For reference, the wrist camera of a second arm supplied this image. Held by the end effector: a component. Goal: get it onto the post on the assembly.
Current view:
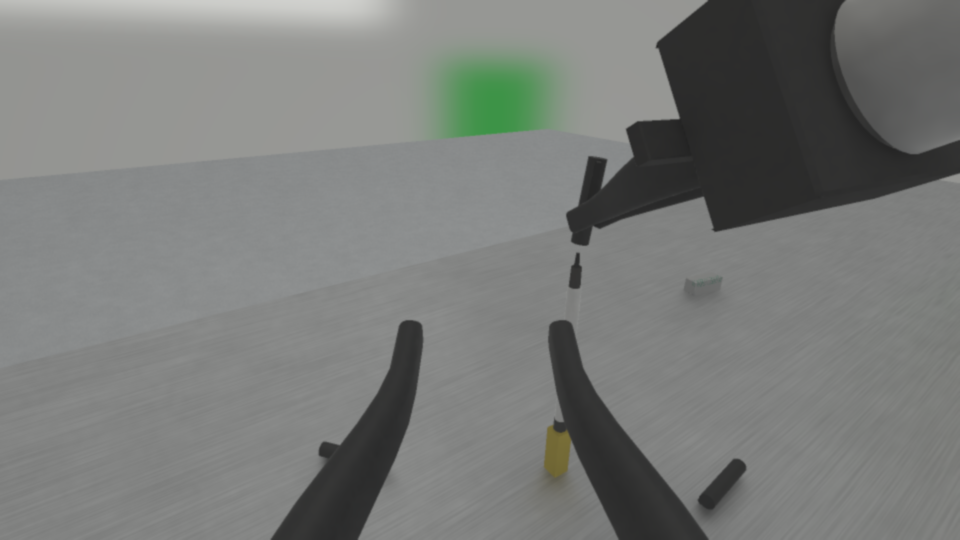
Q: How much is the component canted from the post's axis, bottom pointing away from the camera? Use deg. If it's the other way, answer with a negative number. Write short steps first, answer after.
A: If it were straight, the component would be seen about 71° from end-on
It's seen about 76° from end-on
Its rear end leans 76 - 71 = 5° farther from the camera, so its bottom points closer to the camera
So: -5

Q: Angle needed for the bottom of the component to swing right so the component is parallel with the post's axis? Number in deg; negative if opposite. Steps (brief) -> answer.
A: Bottom at (579, 243)
30 mm back along its center line: (591, 186)
If it were straight, that would be at (585, 186)
The difference has a component of 6.3 px right
At about 2.05 px/mm, that's 6.3 / 2.05 = 3.1 mm
Its rear end leans asin(3.1 / 30) = 6° that way, so its bottom points left
So: 6

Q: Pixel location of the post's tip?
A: (578, 252)

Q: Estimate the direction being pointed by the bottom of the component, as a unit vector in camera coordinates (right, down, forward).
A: [-0.14, 0.93, 0.33]

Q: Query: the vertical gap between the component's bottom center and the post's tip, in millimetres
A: 5.9

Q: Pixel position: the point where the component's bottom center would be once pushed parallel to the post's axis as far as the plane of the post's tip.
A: (578, 253)
